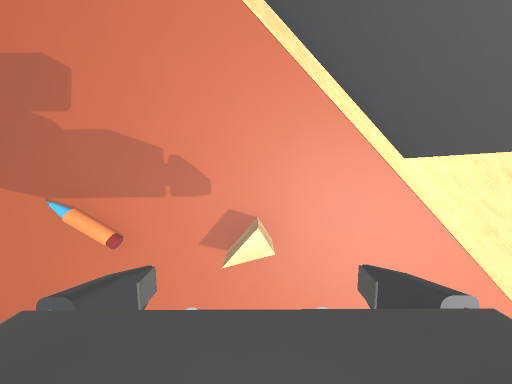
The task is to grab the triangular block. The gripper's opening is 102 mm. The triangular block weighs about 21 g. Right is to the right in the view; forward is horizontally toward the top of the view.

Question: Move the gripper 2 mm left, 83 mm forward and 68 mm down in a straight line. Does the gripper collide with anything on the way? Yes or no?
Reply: No
